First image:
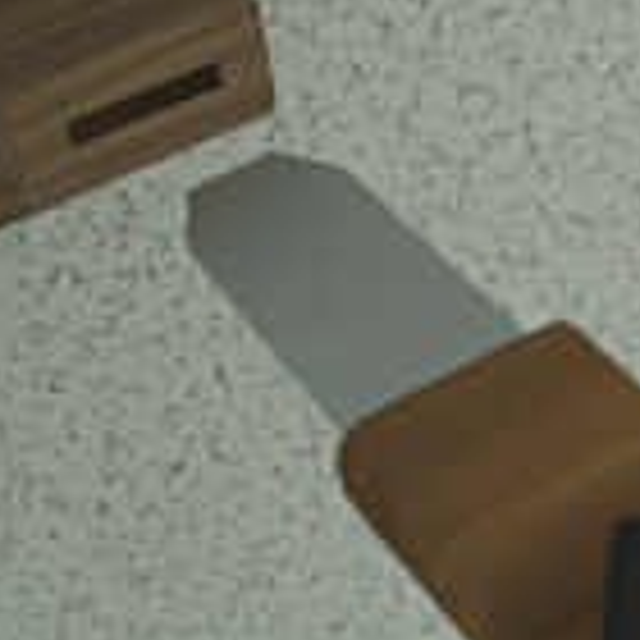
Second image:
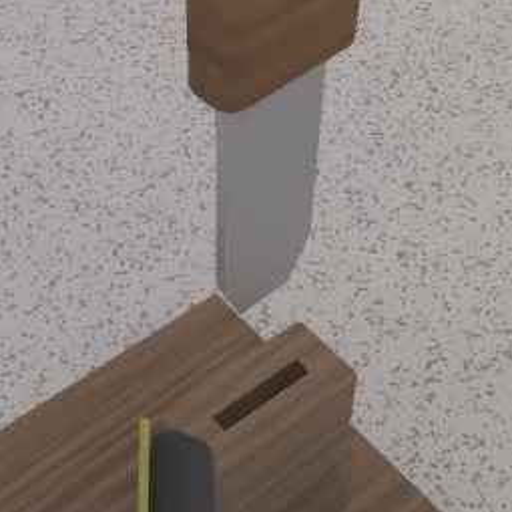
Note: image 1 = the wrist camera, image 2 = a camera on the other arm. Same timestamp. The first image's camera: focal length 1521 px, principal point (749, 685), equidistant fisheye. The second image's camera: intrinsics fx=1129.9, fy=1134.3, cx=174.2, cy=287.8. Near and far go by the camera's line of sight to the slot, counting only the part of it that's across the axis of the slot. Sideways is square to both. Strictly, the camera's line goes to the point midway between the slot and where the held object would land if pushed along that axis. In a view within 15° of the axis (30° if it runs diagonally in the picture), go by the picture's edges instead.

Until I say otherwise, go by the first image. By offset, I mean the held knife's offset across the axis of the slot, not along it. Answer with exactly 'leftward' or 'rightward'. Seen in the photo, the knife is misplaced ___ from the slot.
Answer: rightward
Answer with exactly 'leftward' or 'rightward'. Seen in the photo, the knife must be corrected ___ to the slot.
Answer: leftward
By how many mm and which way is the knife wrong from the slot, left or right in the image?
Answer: 1.3 mm right
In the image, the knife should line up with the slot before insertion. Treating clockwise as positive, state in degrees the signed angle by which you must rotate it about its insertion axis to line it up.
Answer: +2°
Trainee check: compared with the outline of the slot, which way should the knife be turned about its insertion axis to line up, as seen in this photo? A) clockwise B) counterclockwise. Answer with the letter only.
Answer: A
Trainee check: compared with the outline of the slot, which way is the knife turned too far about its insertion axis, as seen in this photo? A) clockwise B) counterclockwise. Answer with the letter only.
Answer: B
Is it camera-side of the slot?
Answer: Yes.
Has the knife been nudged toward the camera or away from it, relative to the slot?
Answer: Toward it
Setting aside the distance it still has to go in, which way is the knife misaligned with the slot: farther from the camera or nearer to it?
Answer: Nearer
